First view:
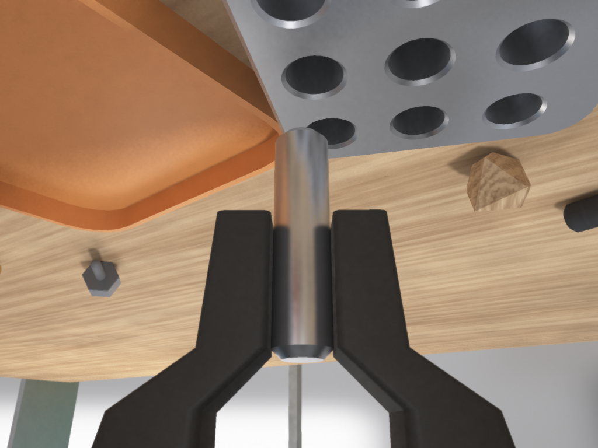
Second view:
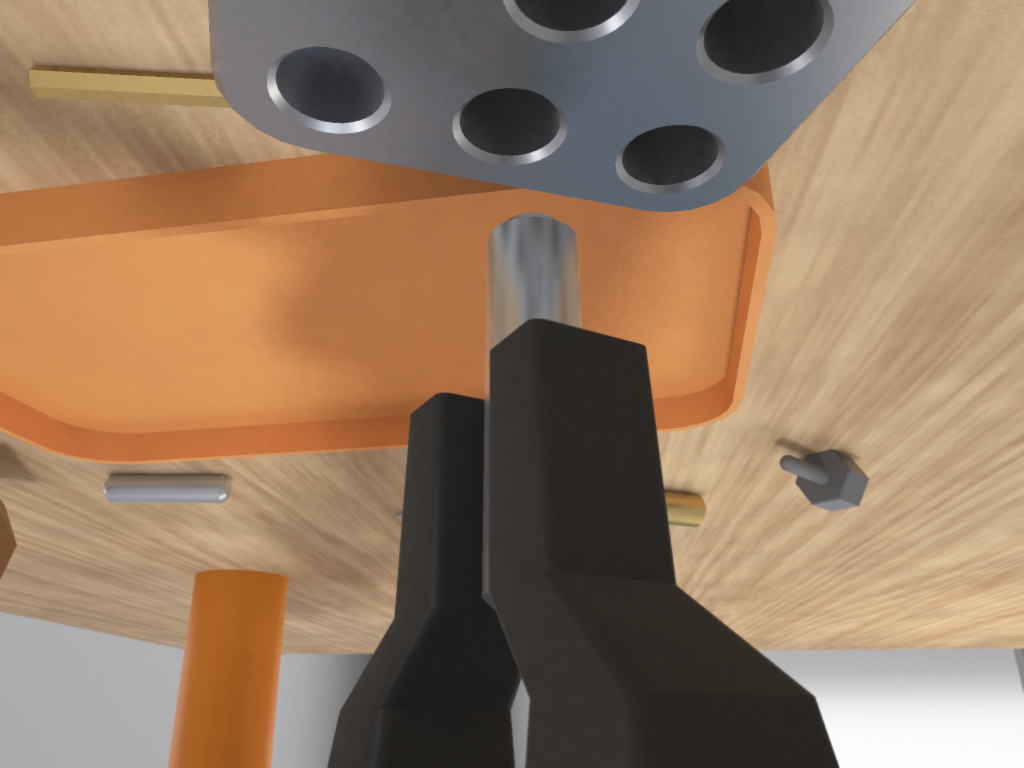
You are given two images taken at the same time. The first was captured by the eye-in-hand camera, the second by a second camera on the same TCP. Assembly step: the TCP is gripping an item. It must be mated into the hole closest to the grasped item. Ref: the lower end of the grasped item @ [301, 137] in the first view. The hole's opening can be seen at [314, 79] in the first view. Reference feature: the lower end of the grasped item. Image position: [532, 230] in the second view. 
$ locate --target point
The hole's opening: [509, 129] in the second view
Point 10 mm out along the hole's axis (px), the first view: [315, 119]
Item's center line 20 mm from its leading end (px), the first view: [301, 225]
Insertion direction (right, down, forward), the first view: [0.00, -0.92, 0.39]
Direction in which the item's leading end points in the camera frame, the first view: [0.00, -0.92, 0.39]
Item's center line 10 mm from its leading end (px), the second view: [533, 303]
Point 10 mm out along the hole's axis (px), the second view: [510, 198]
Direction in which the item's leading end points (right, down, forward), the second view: [0.00, -0.92, 0.39]
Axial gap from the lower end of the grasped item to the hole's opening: 11.3 mm
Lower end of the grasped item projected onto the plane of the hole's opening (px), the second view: [531, 153]
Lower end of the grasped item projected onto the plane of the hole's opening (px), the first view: [301, 92]

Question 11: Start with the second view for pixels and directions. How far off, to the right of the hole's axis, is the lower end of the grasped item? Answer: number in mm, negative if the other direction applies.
2.6

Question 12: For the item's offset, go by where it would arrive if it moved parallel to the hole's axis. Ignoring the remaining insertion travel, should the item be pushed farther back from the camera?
No.

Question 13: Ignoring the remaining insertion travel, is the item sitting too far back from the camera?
Yes.
